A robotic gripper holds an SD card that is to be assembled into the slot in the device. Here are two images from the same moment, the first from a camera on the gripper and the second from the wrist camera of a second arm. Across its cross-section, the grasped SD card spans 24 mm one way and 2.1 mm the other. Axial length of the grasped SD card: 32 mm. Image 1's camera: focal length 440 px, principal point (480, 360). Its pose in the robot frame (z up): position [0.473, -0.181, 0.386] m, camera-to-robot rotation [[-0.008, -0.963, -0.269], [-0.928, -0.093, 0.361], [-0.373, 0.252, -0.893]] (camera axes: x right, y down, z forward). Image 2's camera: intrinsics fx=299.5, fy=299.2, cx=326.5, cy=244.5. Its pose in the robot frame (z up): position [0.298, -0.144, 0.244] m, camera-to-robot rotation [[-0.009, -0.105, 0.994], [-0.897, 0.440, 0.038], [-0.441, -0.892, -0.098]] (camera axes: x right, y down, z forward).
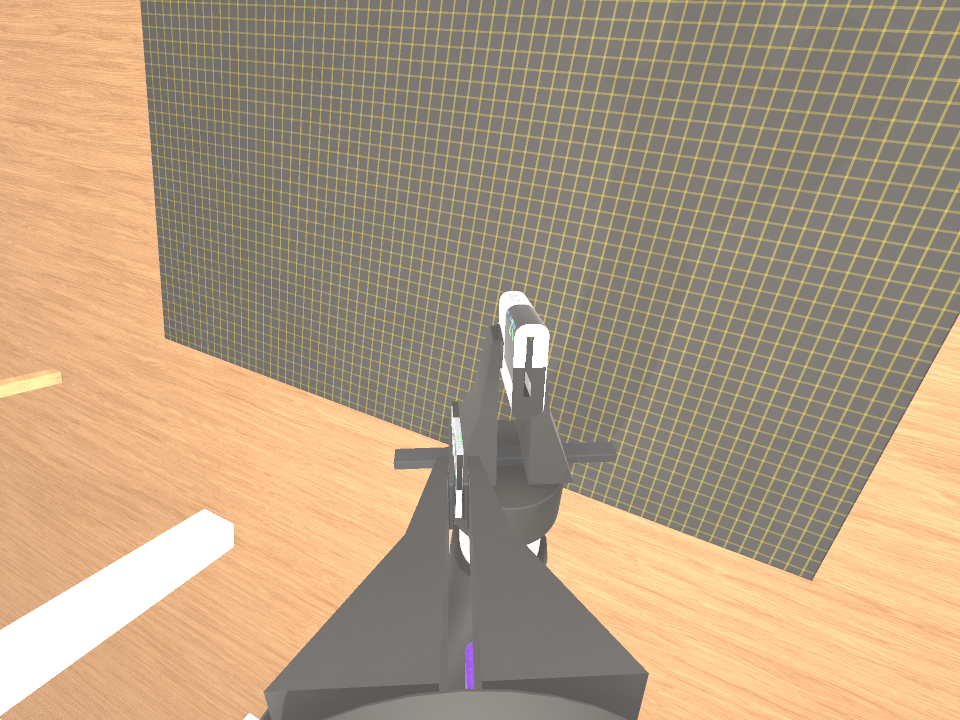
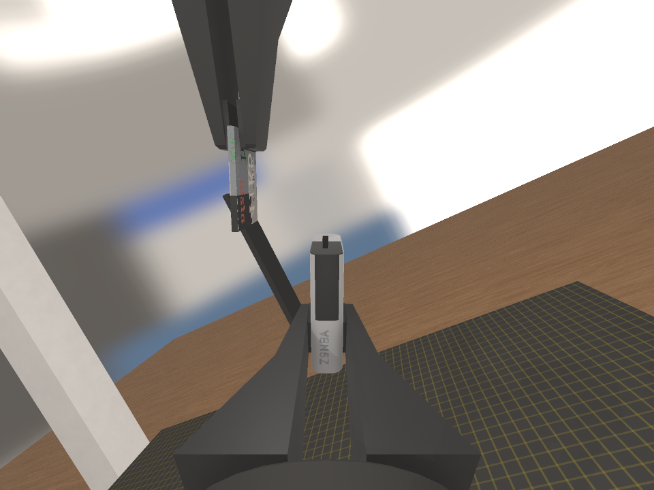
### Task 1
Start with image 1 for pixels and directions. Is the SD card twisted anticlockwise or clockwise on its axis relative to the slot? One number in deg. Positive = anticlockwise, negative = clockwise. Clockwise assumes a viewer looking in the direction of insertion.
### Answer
-2

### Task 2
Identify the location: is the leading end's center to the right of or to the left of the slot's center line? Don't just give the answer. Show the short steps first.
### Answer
Leading end at (454, 430), slot at (528, 367)
Gap along the axis ≈ 10.2 mm
Pushed straight in, it lands at (453, 416)
Its miss has a component of 83.2 px to the left
Scale that way ≈ 2.62 px/mm
Offset = 83.2 / 2.62 = 31.8 mm
=> Left

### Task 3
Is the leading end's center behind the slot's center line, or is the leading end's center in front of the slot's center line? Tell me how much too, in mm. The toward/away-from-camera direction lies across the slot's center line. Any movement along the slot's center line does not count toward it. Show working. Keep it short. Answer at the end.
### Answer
Image 1: leading end at (454, 430), slot at (528, 367)
Image 2: leading end at (246, 225), slot at (325, 241)
Let g be the gap along the axis, d the offset away from image 1's camera, and s the offset to the right in image 1
s ≈ -31.7 mm
In image 1 it looks 10.4 mm out along the axis: 0.44 g + 0.88 d + 0.2 s = 10.4
In image 2 it looks 5.6 mm out along the axis: 0.98 g - 0.22 d + 0.04 s = 5.6
Solving: g = 10.1 mm, d = 14.0 mm
=> Behind, 14.0 mm
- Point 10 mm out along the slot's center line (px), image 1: (533, 379)
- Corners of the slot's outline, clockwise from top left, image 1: (526, 336), (533, 336), (530, 396), (523, 397)
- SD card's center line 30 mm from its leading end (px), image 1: (458, 482)
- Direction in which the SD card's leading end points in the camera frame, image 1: [-0.10, -0.39, 0.92]
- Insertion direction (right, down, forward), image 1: [-0.07, -0.39, 0.92]
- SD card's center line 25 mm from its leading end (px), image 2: (243, 153)
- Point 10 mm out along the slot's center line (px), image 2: (325, 218)
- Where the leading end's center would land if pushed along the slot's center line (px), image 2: (247, 253)
